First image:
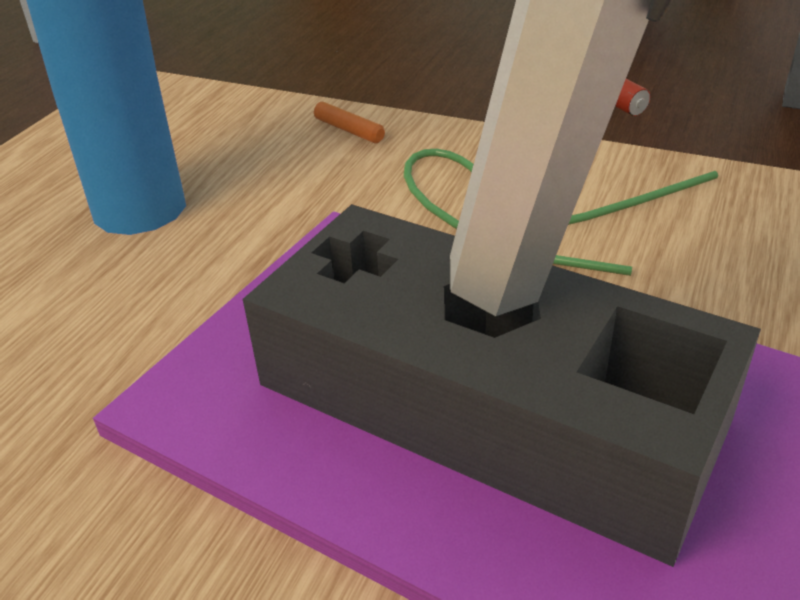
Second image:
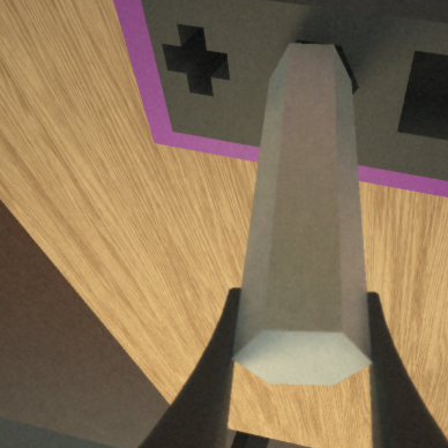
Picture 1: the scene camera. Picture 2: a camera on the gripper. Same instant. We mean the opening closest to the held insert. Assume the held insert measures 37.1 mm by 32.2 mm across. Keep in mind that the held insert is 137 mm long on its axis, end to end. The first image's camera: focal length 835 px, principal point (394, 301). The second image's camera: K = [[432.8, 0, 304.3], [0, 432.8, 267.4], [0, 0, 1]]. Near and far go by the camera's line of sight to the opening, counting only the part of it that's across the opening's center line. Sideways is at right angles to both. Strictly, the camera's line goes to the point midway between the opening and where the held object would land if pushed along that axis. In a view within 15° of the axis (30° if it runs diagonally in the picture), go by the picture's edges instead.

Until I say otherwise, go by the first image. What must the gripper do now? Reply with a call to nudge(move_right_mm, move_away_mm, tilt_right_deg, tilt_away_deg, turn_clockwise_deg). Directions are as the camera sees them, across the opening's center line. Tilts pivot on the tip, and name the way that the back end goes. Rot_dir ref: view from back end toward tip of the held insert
nudge(-0.5, -4.3, -11, 8, 0)
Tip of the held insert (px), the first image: (493, 278)
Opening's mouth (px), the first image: (491, 301)
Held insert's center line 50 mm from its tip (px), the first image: (527, 173)
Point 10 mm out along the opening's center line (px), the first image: (491, 280)
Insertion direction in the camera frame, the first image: [0.04, 0.77, 0.63]
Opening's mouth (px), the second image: (317, 80)
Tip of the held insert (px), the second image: (310, 79)
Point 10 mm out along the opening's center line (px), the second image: (311, 91)
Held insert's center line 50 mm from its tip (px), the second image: (308, 149)
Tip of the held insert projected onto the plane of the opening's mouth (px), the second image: (314, 71)
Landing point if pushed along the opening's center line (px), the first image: (492, 294)
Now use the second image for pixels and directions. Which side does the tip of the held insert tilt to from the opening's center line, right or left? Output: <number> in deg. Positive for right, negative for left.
-13
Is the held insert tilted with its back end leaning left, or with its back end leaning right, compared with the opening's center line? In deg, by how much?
Right, 13 degrees
